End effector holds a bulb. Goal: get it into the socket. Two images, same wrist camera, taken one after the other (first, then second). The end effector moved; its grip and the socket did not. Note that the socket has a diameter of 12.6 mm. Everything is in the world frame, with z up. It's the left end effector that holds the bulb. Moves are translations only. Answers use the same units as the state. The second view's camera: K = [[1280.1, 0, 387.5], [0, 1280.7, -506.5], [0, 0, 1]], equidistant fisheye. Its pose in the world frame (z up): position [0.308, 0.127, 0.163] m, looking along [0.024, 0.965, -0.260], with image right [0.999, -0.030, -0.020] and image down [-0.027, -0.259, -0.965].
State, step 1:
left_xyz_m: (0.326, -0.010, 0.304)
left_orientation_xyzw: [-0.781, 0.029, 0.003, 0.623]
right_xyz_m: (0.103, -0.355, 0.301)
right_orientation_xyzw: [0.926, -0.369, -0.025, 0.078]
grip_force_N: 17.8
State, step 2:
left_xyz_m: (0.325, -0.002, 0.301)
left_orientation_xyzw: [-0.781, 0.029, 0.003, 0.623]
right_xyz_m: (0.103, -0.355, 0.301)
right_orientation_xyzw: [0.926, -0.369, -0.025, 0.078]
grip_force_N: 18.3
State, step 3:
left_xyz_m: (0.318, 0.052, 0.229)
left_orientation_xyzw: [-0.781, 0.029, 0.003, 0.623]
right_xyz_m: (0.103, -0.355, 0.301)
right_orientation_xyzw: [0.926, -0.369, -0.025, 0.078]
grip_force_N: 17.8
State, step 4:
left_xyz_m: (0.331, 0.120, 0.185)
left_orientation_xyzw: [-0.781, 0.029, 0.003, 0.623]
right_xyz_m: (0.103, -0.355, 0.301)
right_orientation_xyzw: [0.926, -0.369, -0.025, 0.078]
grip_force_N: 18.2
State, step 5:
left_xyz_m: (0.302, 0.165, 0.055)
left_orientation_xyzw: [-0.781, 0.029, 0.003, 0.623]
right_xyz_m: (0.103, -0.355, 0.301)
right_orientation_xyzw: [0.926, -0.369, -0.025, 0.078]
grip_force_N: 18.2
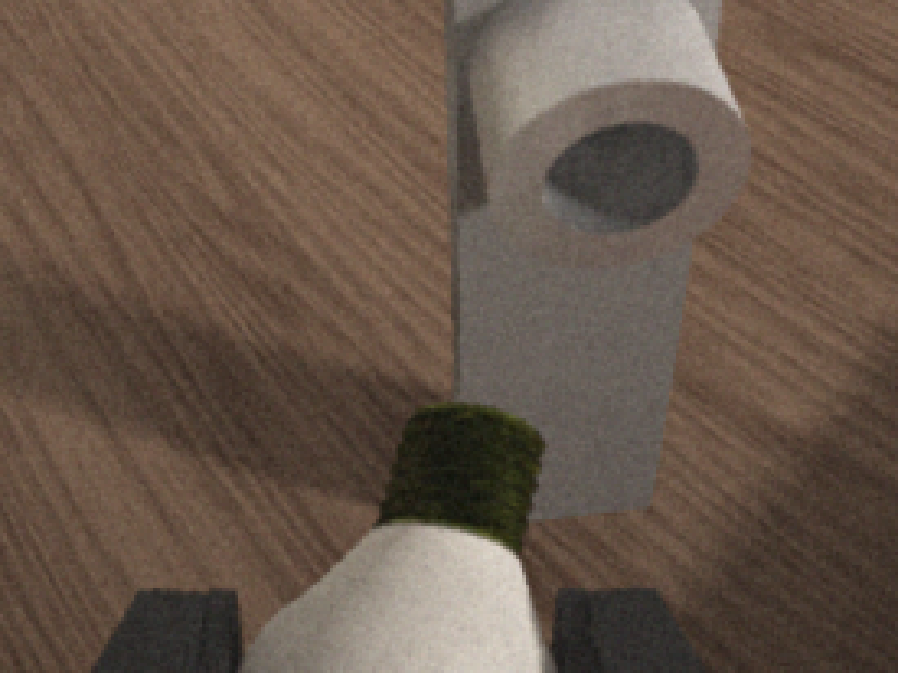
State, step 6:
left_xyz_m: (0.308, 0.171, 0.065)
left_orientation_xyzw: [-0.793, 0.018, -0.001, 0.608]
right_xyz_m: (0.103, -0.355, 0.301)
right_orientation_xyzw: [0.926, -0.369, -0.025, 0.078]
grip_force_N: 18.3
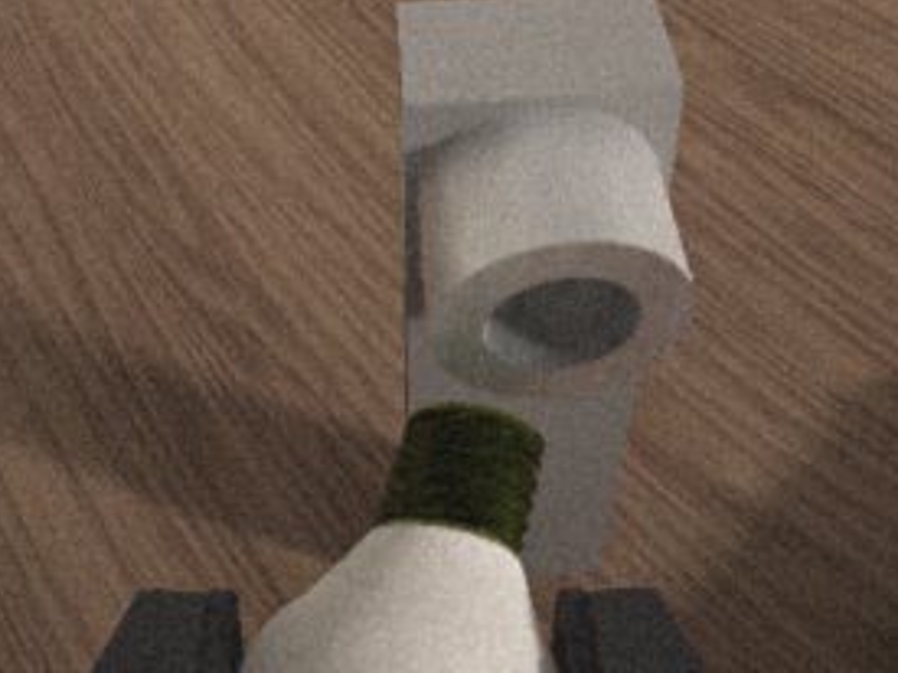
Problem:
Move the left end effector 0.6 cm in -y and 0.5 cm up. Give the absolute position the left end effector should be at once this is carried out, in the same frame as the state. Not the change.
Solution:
(0.308, 0.165, 0.070)

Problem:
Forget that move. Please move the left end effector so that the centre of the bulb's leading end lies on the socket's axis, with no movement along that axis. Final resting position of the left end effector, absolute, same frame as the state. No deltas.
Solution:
(0.315, 0.171, 0.076)
